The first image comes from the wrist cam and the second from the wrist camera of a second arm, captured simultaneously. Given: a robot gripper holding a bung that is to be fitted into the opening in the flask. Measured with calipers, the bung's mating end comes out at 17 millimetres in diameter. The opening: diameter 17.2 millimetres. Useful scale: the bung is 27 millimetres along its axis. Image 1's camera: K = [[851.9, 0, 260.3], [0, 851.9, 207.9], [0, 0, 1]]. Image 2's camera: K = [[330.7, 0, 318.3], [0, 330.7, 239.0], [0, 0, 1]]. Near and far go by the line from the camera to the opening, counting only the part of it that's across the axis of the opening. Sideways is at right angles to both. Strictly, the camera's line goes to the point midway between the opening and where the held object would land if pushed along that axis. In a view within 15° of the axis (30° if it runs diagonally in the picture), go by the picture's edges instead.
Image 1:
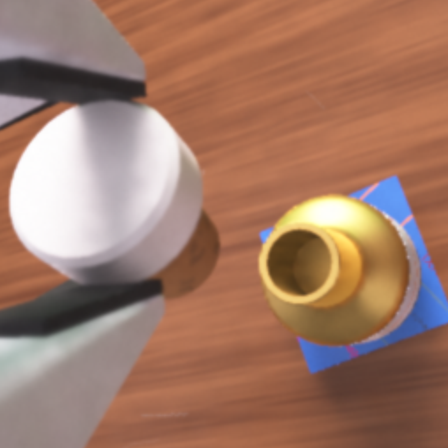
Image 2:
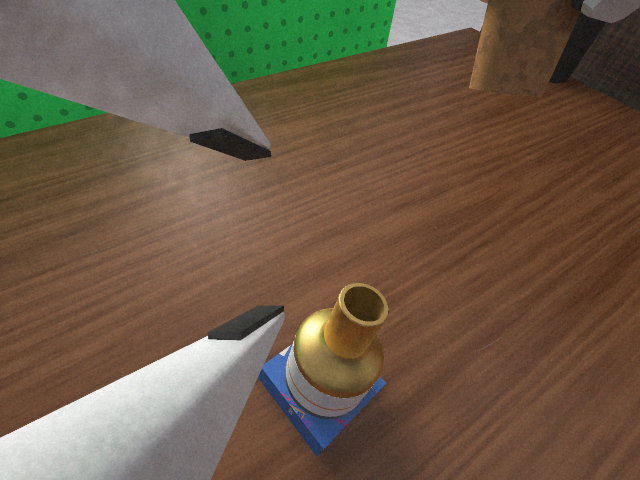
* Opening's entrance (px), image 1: [298, 262]
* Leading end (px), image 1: [173, 251]
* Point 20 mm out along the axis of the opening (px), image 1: [276, 257]
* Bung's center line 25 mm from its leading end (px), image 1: [97, 183]
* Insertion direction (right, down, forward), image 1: [0.30, 0.12, 0.95]
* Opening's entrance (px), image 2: [364, 303]
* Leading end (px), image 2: [504, 91]
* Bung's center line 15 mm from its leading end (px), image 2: [530, 12]
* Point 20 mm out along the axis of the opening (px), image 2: [381, 272]
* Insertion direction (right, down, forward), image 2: [-0.22, 0.70, 0.68]
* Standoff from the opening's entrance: 88.1 mm
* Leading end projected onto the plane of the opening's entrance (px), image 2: [375, 308]
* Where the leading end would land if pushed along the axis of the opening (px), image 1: [312, 275]
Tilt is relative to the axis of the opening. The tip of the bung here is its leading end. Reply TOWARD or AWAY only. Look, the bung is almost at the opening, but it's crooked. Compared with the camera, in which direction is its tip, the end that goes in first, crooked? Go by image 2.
TOWARD
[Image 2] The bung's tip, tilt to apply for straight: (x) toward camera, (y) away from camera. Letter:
y
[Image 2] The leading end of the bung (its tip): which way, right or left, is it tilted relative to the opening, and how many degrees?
Right, 14°
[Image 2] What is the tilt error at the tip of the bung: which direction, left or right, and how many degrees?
Right, 14°
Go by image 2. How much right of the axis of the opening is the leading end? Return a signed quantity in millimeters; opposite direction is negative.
4.8
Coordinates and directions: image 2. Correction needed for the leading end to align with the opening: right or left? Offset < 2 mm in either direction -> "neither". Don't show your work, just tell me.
Left
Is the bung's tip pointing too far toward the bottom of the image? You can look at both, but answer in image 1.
Yes
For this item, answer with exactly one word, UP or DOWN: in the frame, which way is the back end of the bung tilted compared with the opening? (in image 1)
UP
